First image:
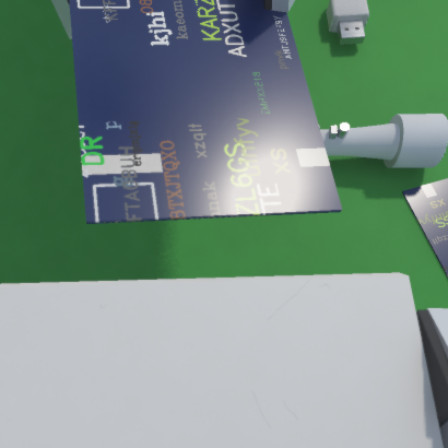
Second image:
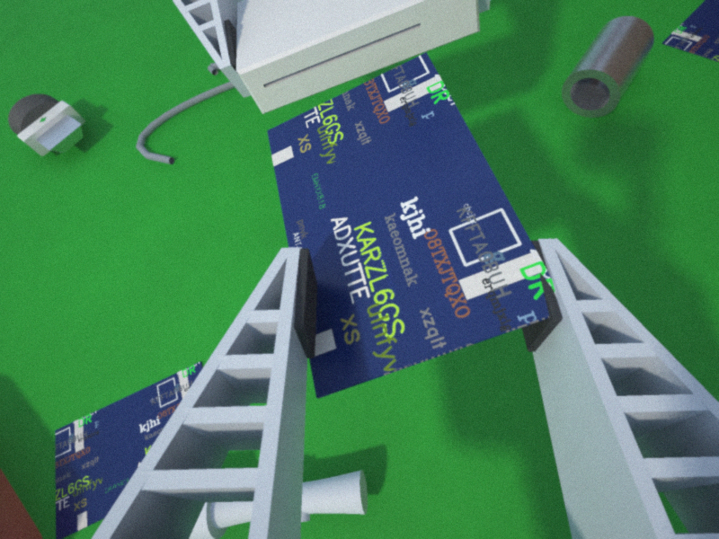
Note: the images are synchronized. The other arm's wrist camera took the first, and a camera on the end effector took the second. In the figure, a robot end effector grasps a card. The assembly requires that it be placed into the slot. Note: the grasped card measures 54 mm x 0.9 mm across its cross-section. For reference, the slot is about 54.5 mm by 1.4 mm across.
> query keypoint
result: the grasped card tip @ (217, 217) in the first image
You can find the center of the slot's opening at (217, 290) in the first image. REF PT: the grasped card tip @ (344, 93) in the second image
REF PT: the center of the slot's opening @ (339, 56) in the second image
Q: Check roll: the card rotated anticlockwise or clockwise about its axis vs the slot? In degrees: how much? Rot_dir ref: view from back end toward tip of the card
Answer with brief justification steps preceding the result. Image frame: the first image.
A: Across its tip, its midline runs from (93, 223) to (335, 211)
Matched to the slot, that would run from (93, 227) to (338, 207)
So it's rolled about 4° anticlockwise
Answer: anticlockwise, 4°
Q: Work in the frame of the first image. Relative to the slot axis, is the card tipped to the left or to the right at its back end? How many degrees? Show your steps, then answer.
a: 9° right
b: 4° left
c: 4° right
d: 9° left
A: Tip at (217, 217)
50 mm back along its center line: (184, 38)
If it were straight, that would be at (200, 25)
The difference has a component of 16.4 px to the left
At about 4.29 px/mm, that's 16.4 / 4.29 = 3.8 mm
Its back end leans asin(3.8 / 50) = 4° that way, so its tip points to the right
Answer: b
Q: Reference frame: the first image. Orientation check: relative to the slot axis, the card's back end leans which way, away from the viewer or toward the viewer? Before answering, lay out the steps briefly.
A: Tip at (217, 217)
50 mm back along its center line: (184, 38)
If it were straight, that would be at (200, 25)
The difference has a component of 8.9 px away from the viewer
At about 3.46 px/mm, that's 8.9 / 3.46 = 2.6 mm
Its back end leans asin(2.6 / 50) = 3° that way, so its tip points toward the viewer
Answer: away
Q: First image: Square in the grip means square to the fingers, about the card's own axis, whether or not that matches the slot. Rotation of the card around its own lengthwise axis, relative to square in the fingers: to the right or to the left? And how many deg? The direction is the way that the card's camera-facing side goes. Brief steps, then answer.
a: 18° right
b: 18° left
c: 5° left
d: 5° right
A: Across its tip, its midline runs from (93, 223) to (335, 211)
Square in the fingers, that would run from (99, 242) to (347, 189)
So it's rolled about 18° to the right
Answer: a
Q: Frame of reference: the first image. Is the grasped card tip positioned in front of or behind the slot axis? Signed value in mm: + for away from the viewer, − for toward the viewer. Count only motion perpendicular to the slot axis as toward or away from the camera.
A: 2.2
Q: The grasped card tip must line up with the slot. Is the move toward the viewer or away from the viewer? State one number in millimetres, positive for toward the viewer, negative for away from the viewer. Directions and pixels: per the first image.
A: 2.2
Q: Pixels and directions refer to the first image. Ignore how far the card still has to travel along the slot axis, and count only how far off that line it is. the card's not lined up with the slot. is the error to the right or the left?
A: to the right
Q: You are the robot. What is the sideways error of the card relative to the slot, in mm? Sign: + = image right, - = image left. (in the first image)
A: +1.2 mm
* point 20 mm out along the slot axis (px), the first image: (209, 198)
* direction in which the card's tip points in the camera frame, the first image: [0.10, 0.93, -0.34]
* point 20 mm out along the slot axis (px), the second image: (348, 93)
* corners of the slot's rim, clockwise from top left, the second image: (265, 83), (417, 23), (418, 28), (267, 87)
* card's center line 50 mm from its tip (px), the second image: (388, 219)
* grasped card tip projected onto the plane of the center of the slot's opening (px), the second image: (337, 63)
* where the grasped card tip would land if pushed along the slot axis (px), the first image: (224, 293)
